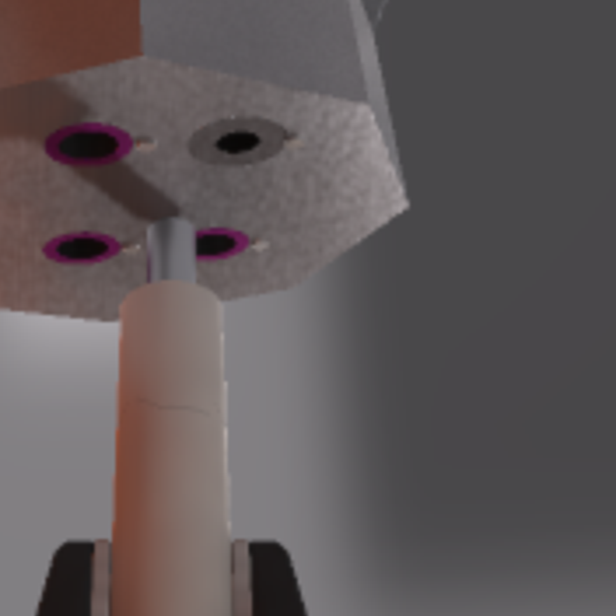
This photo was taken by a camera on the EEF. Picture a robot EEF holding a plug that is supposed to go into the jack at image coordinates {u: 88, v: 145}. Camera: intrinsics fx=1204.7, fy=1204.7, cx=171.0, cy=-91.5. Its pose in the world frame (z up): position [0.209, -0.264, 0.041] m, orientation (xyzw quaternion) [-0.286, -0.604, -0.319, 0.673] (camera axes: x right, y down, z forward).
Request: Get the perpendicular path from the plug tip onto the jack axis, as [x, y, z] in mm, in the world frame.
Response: [0.0, -18.7, -10.1]

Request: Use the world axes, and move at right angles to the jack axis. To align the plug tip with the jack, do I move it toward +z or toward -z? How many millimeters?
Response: -z, 10.1 mm

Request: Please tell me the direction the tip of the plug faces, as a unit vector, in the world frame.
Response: [-0.97, 0.21, 0.08]

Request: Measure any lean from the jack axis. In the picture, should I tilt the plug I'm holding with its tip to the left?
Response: Yes

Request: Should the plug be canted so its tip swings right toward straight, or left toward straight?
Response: Left

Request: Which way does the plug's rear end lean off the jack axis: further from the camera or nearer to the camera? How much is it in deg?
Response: nearer, 13 degrees

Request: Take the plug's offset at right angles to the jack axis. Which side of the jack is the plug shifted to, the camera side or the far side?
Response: The far side, 19.5 mm.

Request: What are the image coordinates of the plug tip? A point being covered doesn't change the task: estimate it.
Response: x=171, y=226

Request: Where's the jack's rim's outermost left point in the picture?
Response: x=58, y=147

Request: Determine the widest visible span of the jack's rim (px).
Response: 61 px

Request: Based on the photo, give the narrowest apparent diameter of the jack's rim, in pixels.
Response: 29 px

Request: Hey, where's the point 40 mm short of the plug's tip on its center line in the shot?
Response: x=171, y=596

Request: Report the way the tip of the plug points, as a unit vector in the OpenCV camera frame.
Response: [0.00, -0.62, 0.79]

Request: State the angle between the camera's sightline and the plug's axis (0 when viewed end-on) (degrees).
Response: 53 degrees

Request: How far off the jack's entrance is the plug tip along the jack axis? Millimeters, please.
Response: 0.6 mm

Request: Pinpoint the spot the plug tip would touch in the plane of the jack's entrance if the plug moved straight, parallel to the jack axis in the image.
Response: x=171, y=221
